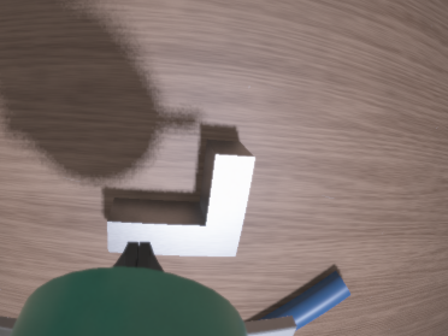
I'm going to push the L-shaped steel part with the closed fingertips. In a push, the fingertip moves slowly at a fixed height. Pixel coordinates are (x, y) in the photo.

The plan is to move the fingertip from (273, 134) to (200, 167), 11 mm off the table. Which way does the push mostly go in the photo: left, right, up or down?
left

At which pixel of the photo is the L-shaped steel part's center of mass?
(190, 211)

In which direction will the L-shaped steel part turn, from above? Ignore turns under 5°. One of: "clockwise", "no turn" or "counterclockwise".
counterclockwise
